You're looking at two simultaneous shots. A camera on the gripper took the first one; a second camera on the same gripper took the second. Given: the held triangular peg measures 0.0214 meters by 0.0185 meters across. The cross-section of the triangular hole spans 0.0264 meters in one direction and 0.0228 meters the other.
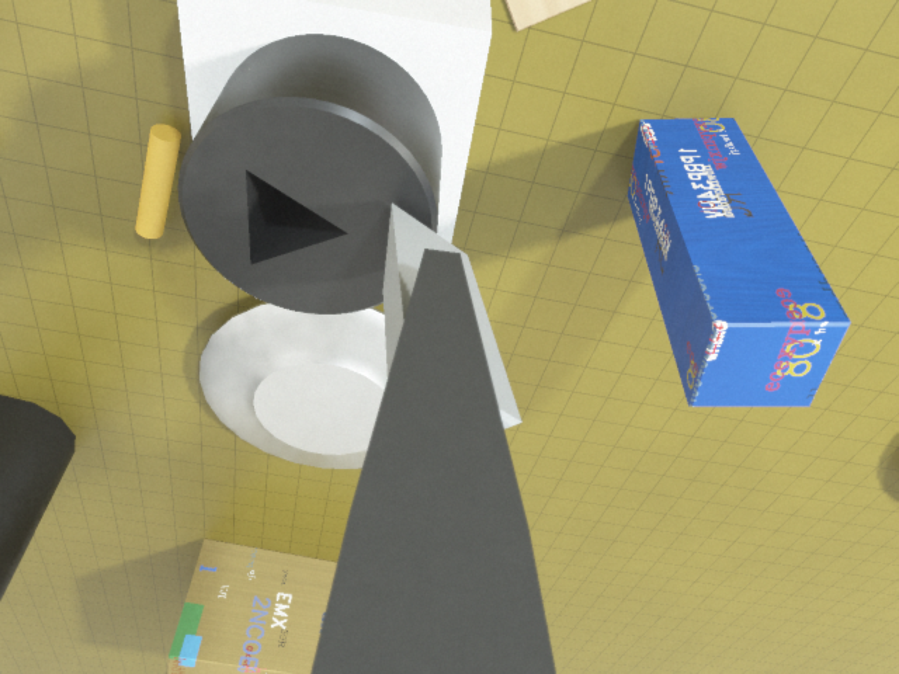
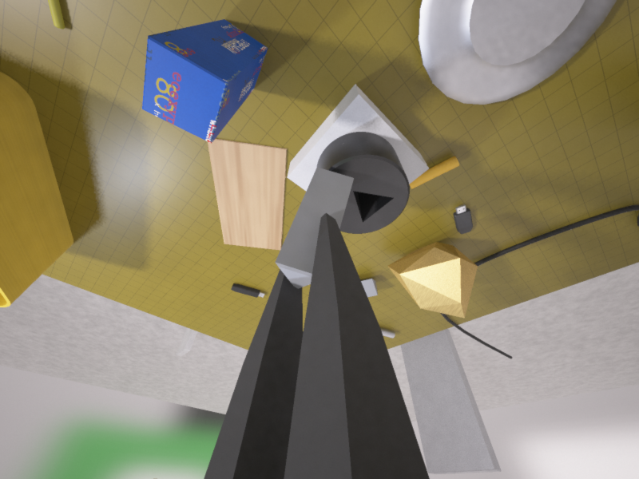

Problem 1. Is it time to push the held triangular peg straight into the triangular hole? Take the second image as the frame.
Not yet. Tilt the held triangular peg's rear end 15 degrees right and 5 degrees towards the camera, pivoting on its tip. Shift the held triangular peg 19 mm right and 24 mm away from the camera. Then push it straight in.
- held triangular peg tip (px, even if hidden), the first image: x=414, y=248
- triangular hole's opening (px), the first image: x=281, y=224
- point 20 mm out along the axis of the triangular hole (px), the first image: x=263, y=279
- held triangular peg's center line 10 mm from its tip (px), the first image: x=416, y=266
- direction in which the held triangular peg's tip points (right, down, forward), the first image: [-0.10, -0.49, 0.87]
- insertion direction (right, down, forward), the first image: [0.02, -0.69, 0.72]
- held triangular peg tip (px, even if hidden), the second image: x=333, y=180
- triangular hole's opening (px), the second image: x=369, y=204
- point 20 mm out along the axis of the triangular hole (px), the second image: x=374, y=224
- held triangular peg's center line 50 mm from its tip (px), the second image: x=309, y=248
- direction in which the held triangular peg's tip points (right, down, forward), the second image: [0.26, -0.77, 0.59]
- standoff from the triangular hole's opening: 3 mm
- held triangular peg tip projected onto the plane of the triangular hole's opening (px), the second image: x=333, y=176
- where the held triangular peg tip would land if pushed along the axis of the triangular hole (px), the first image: x=414, y=239

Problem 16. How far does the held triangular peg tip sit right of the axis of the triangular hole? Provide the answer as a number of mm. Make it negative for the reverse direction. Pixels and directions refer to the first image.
30

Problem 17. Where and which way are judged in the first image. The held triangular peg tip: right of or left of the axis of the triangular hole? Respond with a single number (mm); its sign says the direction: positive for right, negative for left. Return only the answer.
30

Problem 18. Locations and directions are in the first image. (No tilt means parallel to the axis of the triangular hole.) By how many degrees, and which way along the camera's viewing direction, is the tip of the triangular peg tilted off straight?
16° away from the camera
